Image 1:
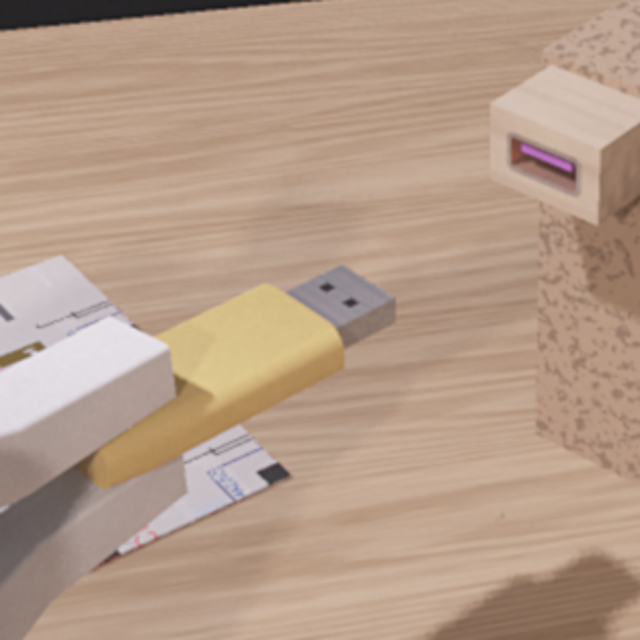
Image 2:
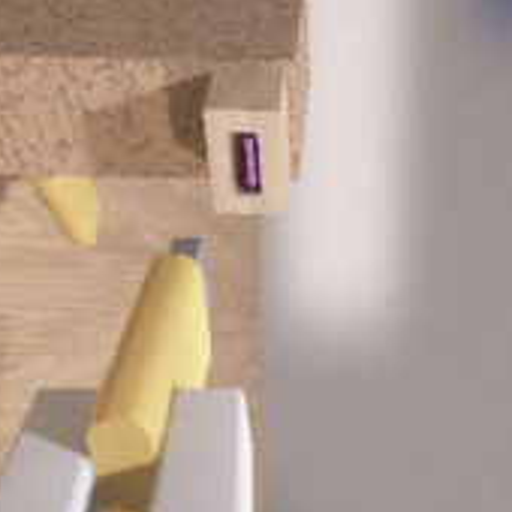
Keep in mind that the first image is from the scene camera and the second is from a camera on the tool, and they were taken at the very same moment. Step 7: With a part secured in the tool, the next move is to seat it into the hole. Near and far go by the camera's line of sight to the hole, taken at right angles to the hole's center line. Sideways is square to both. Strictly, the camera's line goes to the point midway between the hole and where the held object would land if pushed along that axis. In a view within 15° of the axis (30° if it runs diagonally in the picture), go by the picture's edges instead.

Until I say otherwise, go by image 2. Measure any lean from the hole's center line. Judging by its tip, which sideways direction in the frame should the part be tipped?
Left

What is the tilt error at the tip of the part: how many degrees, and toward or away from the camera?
8° away from the camera

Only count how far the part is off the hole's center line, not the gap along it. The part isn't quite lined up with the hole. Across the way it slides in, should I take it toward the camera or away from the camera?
away

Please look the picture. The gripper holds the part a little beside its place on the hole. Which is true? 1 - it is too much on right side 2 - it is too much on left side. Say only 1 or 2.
2

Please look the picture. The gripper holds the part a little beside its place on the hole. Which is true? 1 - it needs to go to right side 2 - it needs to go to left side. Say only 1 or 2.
1

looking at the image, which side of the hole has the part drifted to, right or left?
left
